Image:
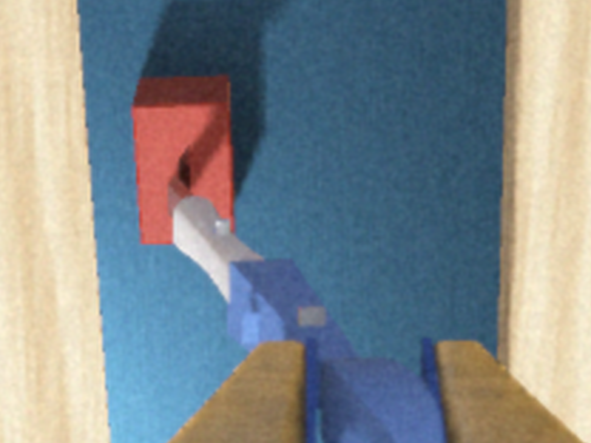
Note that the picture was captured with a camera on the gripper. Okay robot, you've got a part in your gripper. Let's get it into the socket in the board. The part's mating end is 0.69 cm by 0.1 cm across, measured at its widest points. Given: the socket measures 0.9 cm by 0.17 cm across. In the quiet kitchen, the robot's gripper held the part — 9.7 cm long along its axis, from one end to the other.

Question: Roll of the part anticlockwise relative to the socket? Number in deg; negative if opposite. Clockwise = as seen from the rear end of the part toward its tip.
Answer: -5

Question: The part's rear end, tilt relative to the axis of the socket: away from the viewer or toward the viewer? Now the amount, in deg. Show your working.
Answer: Tip at [170, 198]
50 mm back along its center line: [263, 300]
If it were straight, that would be at [153, 339]
The difference has a component of 44.2 px toward the viewer
At about 8.21 px/mm, that's 44.2 / 8.21 = 5.4 mm
Its rear end leans asin(5.4 / 50) = 6° that way, so its tip points away from the viewer
Final answer: Toward, 6 degrees

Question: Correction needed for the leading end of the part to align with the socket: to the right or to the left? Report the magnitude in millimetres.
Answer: Right, 1.6 mm

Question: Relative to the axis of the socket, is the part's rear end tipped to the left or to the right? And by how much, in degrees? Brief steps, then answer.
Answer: Tip at [170, 198]
50 mm back along its center line: [263, 300]
If it were straight, that would be at [153, 339]
The difference has a component of 105.2 px to the right
At about 8.94 px/mm, that's 105.2 / 8.94 = 11.8 mm
Its rear end leans asin(11.8 / 50) = 14° that way, so its tip points to the left
Final answer: Right, 14 degrees

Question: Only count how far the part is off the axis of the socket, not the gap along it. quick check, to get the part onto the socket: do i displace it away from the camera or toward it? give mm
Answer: toward the camera, 3.5 mm

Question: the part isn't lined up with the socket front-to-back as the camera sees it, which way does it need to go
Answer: forward, toward the camera
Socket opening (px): [184, 175]
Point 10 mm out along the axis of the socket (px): [182, 197]
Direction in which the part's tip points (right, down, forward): [-0.29, -0.26, 0.92]
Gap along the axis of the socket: 0.6 mm
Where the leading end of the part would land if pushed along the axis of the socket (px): [170, 196]
